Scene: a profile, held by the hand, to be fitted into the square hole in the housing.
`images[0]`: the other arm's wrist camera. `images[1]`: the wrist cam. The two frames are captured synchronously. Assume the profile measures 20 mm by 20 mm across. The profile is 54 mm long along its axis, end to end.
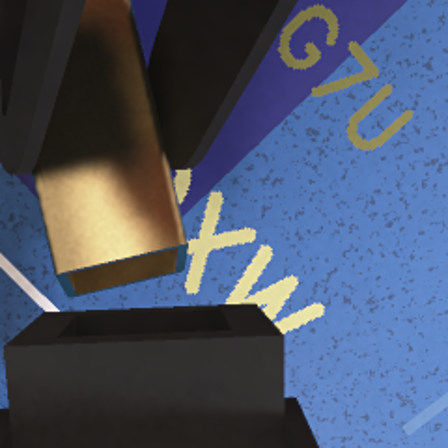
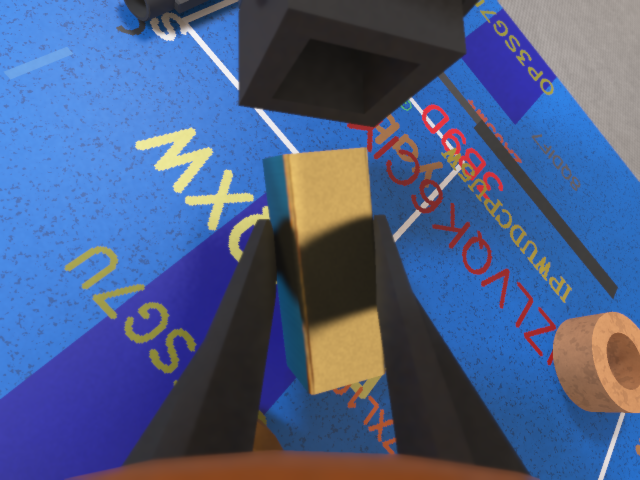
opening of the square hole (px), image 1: (146, 322)
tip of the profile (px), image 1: (124, 272)
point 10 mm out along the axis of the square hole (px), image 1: (142, 242)
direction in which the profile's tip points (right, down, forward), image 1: [0.23, 0.97, -0.02]
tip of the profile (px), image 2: (312, 153)
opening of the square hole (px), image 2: (341, 82)
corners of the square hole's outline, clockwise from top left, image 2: (310, 38), (420, 64), (364, 114), (271, 98)
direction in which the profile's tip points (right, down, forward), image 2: [-0.10, -0.98, -0.16]
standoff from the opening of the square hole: 4.5 mm
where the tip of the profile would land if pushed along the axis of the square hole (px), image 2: (311, 135)
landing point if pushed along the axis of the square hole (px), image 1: (125, 301)
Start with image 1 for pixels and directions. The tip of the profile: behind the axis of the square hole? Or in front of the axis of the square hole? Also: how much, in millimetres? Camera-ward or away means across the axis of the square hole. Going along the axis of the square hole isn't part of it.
behind, 24.8 mm
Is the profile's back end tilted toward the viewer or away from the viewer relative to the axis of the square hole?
away
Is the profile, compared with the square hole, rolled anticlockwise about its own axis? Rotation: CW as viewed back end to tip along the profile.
yes
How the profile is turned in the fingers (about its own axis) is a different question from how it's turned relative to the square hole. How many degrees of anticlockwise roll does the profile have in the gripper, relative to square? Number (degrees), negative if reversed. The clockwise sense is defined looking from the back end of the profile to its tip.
-22.7
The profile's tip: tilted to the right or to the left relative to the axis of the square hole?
right
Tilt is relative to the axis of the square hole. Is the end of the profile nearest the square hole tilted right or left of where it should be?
right
